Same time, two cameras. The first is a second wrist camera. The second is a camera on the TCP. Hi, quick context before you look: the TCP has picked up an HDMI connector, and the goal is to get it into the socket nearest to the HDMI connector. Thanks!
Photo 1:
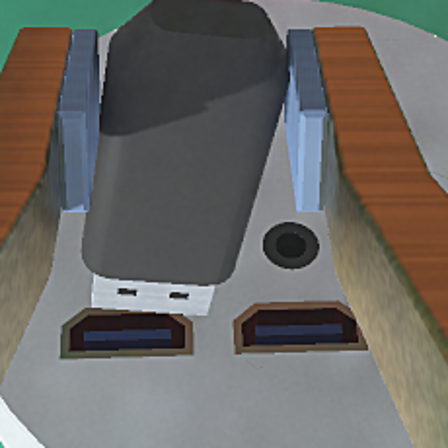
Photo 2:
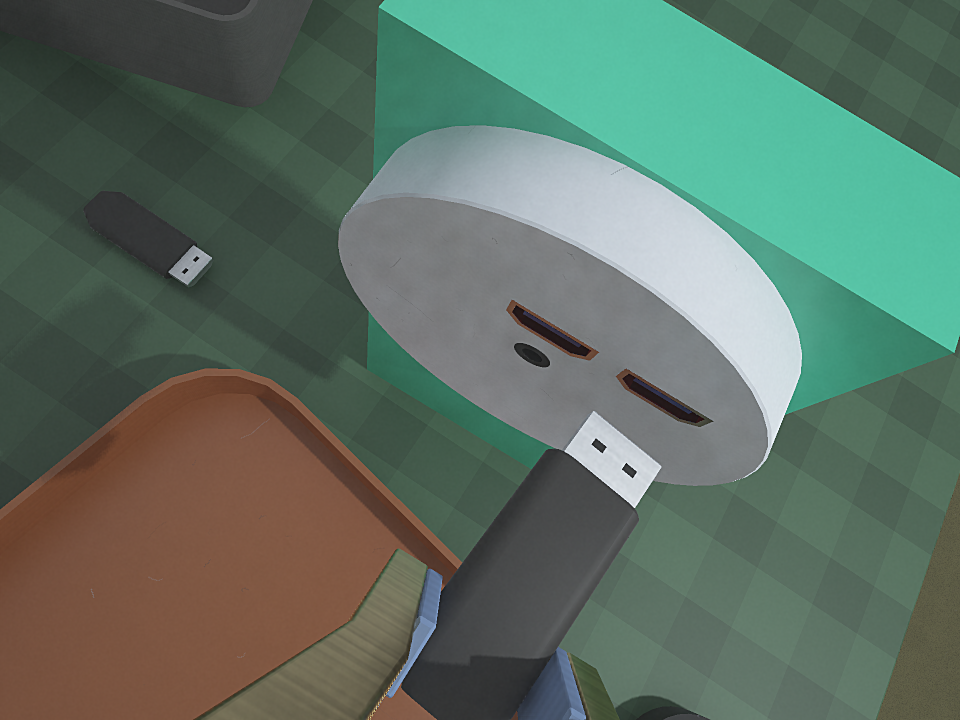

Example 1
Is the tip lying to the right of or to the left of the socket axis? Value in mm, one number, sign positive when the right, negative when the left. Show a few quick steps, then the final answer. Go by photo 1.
Tip at [149, 296], socket at [127, 331]
Gap along the axis ≈ 10.4 mm
Pushed straight in, it lands at [151, 341]
Its miss has a component of 23.8 px to the right
Scale that way ≈ 7.84 px/mm
Offset = 23.8 / 7.84 = 3.0 mm
Answer: 3.0

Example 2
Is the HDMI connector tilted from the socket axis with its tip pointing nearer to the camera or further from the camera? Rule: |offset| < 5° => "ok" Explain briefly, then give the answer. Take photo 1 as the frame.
If it were straight, the HDMI connector would be seen about 33° from end-on
It's seen about 32° from end-on
Its back end leans 33 - 32 = 1° nearer to the camera, so its tip points further from the camera
Answer: ok

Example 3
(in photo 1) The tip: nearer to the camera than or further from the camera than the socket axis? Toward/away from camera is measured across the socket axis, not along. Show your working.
Photo 1: tip at [149, 296], socket at [127, 331]
Photo 2: tip at [622, 440], socket at [660, 399]
Let g be the gap along the axis, d the offset away from photo 1's camera, and s the offset to the right in photo 1
s ≈ 3.0 mm
In photo 1 it looks 3.9 mm out along the axis: 0.52 g + 0.85 d - 0.01 s = 3.9
In photo 2 it looks 8.6 mm out along the axis: 0.91 g + 0.4 d - 0.09 s = 8.6
Solving: g = 10.6 mm, d = -1.8 mm
Answer: nearer

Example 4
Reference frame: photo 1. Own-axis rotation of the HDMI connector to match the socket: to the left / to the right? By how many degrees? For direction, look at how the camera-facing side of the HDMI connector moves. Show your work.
Across its tip, its midline runs from [91, 292] to [206, 300]
Matched to the socket, that would run from [91, 293] to [206, 299]
So it's rolled about 2° to the left
Answer: 2° right

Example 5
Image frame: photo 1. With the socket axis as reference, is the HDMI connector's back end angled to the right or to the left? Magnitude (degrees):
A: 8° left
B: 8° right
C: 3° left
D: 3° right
B

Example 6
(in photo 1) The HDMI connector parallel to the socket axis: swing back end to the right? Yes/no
no
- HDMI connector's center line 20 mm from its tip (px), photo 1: [170, 200]
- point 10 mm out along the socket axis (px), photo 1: [124, 288]
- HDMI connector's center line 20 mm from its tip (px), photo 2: [553, 539]
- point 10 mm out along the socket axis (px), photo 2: [636, 449]
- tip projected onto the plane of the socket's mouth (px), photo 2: [648, 388]

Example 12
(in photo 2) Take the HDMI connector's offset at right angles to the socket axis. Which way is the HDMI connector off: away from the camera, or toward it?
toward

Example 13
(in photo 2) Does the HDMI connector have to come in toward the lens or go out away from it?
out

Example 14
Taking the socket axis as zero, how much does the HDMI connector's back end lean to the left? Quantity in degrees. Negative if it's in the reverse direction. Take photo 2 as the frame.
7
